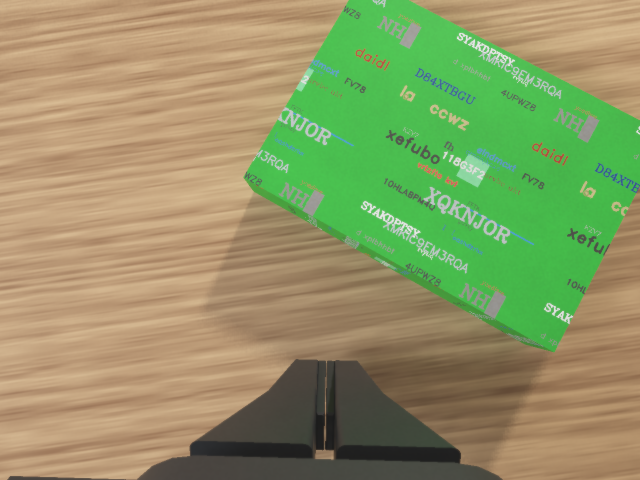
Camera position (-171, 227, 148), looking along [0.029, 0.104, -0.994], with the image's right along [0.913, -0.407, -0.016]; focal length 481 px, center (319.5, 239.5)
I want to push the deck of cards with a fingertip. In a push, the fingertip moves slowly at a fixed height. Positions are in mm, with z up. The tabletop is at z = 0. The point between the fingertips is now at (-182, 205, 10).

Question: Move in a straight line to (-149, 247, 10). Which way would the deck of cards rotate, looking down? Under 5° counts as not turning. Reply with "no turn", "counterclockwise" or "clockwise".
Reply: clockwise

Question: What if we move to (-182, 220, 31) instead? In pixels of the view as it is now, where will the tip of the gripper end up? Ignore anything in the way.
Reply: (300, 333)

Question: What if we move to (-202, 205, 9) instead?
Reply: (257, 407)
